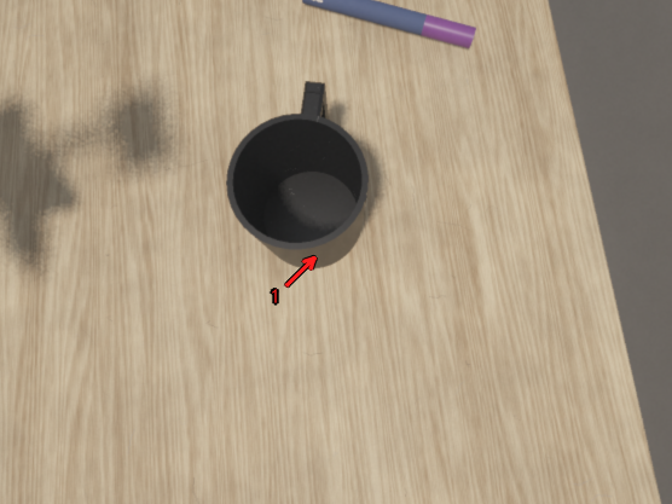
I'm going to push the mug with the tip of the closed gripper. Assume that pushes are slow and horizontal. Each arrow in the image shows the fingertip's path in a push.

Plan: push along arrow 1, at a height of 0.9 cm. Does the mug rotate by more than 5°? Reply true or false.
true
